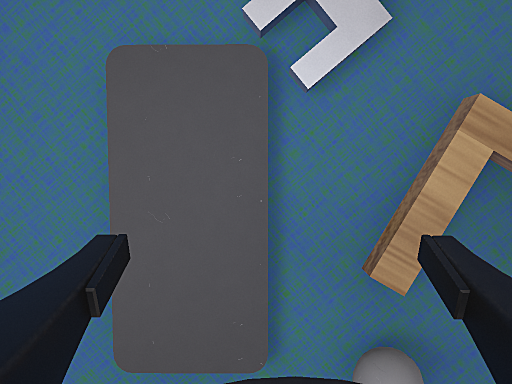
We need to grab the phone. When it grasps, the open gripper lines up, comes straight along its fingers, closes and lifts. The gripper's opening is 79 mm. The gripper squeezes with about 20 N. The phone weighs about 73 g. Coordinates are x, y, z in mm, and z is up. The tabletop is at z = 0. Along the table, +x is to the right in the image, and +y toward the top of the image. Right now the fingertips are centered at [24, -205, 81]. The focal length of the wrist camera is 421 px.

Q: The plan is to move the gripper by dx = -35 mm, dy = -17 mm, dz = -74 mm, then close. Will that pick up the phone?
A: Yes.
